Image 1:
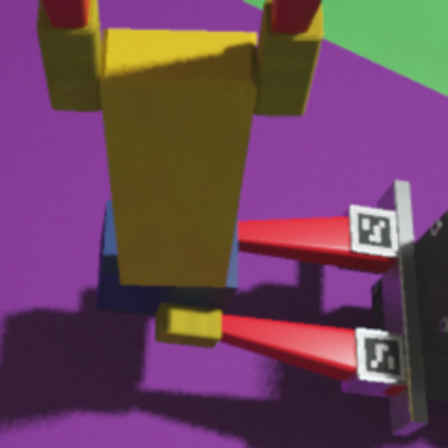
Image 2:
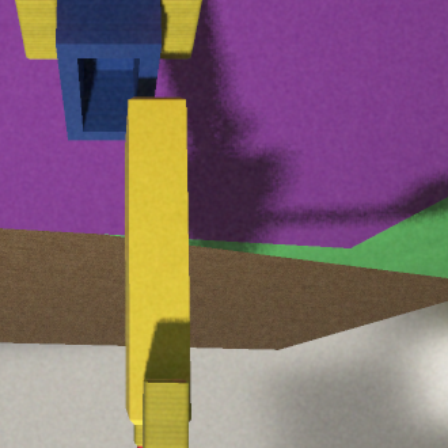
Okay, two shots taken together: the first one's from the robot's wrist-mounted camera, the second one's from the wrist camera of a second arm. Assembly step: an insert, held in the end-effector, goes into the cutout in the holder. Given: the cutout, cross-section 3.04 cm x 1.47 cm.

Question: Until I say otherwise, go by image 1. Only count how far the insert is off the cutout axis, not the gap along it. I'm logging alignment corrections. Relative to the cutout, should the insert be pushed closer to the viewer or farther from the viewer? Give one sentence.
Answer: It should be pushed farther from the viewer.
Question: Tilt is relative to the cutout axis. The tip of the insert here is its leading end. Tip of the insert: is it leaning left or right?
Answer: Right.
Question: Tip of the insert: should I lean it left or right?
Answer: Left.
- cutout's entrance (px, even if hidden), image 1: [172, 243]
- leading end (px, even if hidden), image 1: [173, 266]
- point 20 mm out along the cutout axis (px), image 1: [185, 203]
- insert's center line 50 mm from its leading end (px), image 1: [176, 147]
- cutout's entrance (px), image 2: [108, 98]
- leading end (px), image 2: [152, 121]
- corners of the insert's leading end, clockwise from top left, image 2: [133, 97], [180, 97], [168, 141], [129, 141]
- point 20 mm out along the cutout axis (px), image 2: [108, 167]
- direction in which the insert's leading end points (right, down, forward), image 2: [0.00, -0.99, 0.11]
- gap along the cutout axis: 6.5 mm
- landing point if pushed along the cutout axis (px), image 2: [151, 100]
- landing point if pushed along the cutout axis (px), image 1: [169, 278]
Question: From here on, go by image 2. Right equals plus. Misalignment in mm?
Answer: 11.3 mm
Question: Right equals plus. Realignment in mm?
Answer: -11.3 mm
